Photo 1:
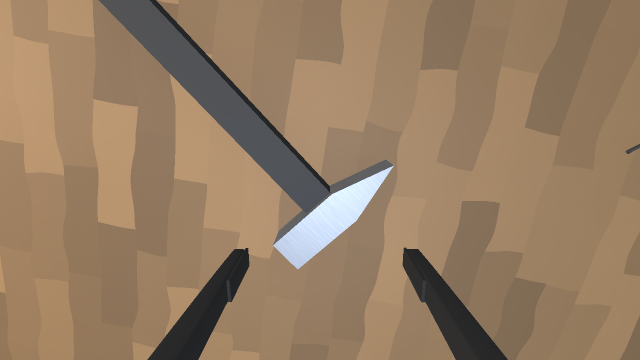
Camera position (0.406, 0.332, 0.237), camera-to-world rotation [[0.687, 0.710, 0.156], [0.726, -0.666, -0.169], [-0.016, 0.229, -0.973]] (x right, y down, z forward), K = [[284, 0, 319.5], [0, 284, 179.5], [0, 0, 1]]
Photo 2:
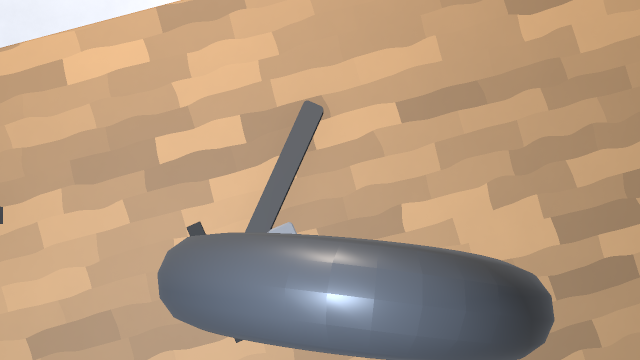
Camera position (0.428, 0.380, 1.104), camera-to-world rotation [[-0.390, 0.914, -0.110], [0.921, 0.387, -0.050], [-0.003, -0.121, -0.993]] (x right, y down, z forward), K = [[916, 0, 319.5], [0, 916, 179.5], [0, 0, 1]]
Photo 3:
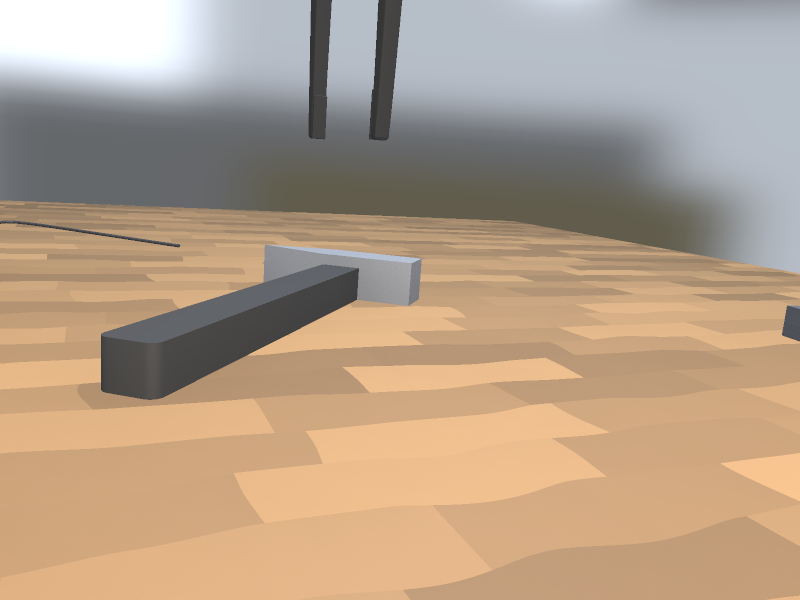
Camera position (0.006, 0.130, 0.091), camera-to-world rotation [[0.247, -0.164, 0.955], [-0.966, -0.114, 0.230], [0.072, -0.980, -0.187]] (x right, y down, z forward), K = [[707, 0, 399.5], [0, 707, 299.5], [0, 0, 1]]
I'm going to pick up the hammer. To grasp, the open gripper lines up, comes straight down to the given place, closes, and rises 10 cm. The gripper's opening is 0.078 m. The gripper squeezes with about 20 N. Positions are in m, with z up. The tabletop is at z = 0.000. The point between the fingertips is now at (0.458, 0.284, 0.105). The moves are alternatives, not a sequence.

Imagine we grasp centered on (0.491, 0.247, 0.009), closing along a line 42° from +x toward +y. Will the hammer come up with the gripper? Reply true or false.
false

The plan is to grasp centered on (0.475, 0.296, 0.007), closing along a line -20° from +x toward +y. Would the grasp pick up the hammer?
Yes.

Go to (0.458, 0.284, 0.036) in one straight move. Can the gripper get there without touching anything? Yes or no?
Yes
